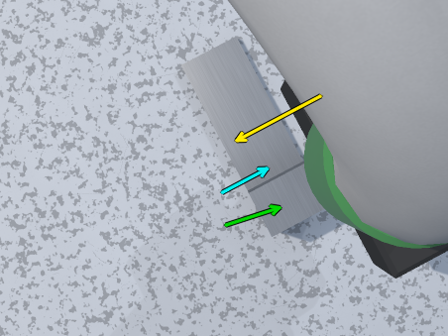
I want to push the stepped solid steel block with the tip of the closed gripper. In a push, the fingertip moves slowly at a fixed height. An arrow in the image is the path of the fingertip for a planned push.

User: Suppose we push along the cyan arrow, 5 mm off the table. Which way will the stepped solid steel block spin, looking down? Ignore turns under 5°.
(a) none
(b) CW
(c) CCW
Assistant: a
